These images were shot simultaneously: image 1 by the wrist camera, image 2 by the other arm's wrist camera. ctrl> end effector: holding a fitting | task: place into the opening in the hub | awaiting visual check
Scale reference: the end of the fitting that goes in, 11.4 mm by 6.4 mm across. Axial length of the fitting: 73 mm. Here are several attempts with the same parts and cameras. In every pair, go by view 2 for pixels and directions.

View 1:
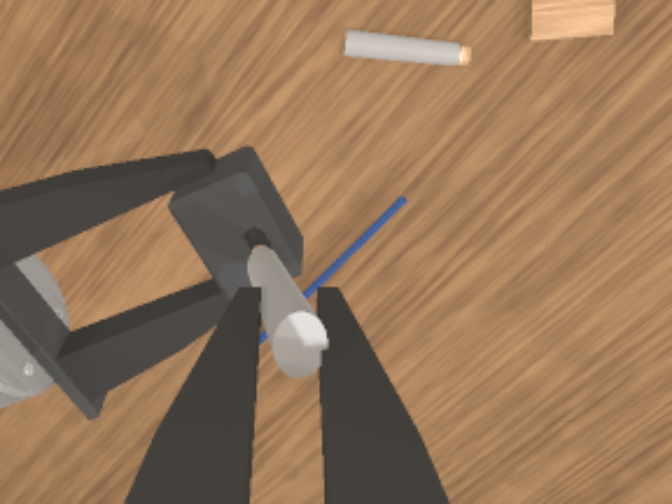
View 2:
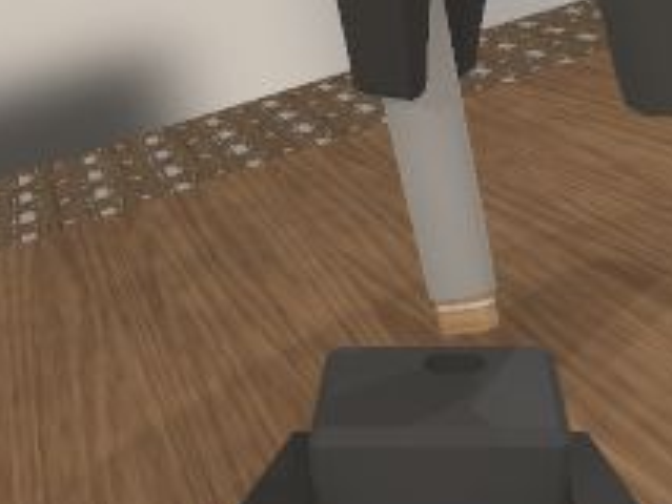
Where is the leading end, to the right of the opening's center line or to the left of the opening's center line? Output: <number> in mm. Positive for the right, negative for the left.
+3
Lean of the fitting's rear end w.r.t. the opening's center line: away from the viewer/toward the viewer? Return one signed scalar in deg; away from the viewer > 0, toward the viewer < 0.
+18.8
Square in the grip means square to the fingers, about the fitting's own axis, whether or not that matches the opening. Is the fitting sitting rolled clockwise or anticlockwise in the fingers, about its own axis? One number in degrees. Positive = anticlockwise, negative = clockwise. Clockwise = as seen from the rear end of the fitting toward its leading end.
+1.3
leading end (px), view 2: (470, 329)

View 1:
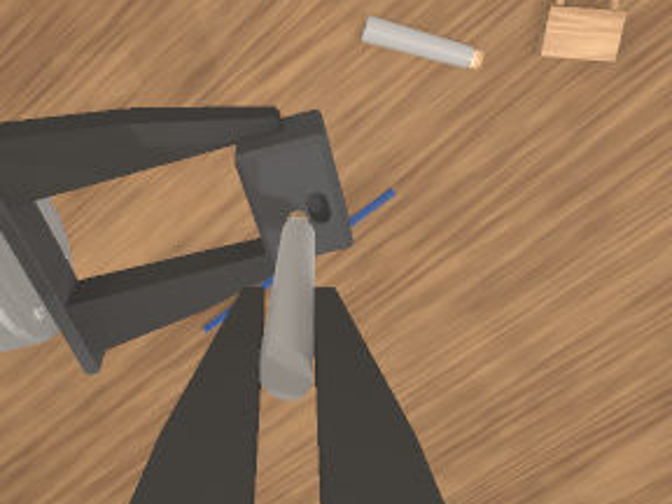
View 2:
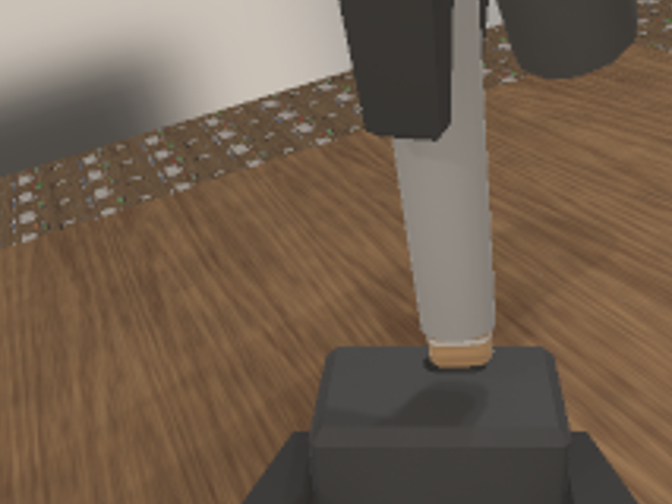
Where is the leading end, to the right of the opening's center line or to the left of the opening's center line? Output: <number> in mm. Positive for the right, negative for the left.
+1
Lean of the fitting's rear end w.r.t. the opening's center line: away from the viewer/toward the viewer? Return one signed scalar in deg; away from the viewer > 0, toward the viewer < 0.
-3.4
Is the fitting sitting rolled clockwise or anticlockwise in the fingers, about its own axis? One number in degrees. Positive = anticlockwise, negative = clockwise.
+12.6
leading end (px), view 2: (461, 356)

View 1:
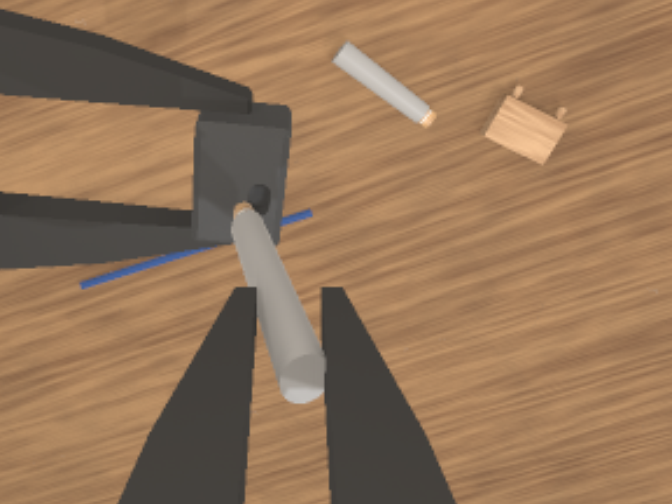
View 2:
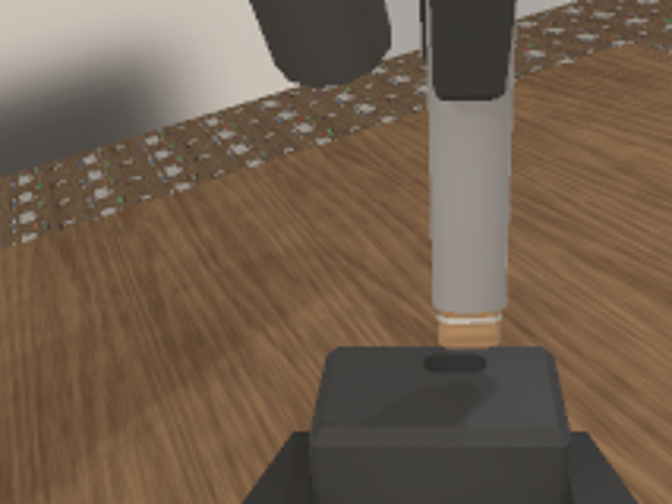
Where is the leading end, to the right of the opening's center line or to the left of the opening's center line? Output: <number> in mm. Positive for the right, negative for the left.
+3
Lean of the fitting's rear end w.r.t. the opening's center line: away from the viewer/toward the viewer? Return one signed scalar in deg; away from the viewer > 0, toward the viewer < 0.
+15.2
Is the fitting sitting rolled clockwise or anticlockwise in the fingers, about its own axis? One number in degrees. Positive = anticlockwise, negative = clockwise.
-0.2
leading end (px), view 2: (469, 343)

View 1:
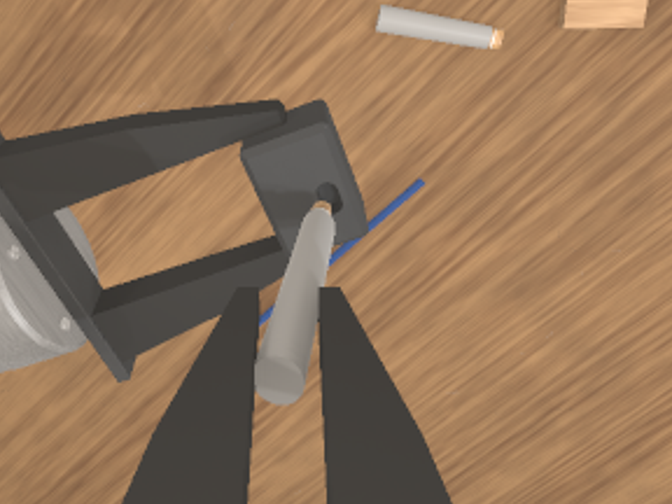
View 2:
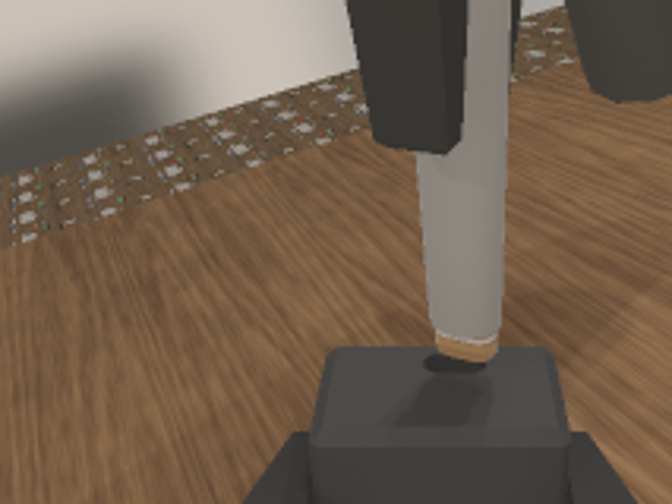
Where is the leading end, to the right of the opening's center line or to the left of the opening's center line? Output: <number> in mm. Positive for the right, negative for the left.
+2
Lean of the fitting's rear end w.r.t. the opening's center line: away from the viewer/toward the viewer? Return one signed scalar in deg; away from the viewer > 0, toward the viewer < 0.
-10.1
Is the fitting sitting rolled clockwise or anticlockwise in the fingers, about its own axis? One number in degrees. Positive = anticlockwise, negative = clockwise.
+0.1
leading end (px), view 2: (466, 348)

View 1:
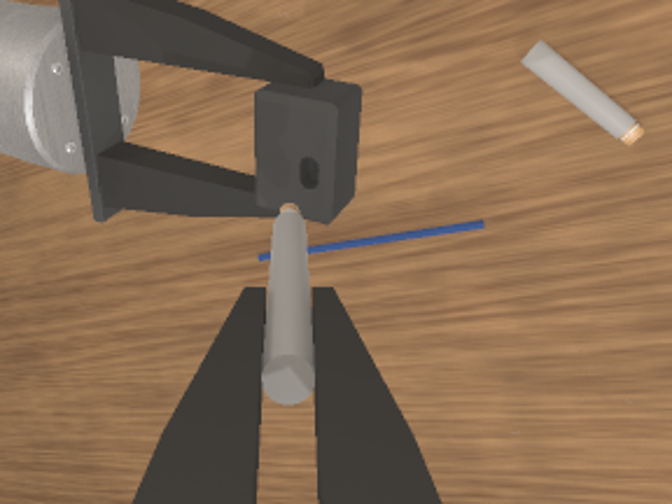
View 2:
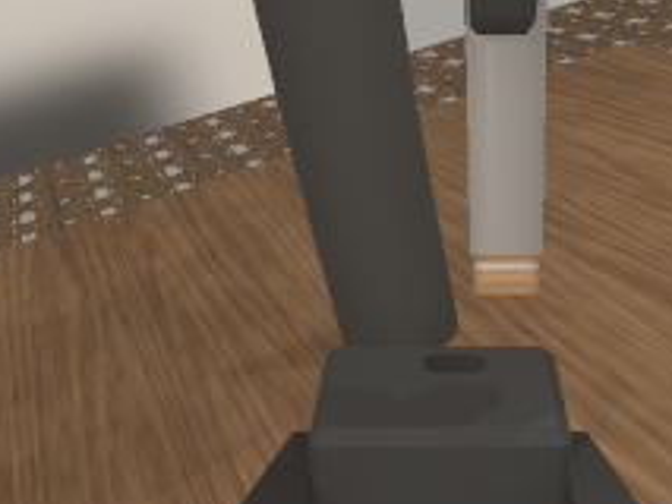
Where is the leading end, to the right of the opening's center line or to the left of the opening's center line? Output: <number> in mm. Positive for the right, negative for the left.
+9
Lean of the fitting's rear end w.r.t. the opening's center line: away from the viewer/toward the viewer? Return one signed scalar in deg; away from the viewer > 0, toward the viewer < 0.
+27.1
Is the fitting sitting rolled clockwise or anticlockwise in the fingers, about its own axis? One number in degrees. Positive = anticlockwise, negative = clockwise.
0.0
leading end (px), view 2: (506, 294)
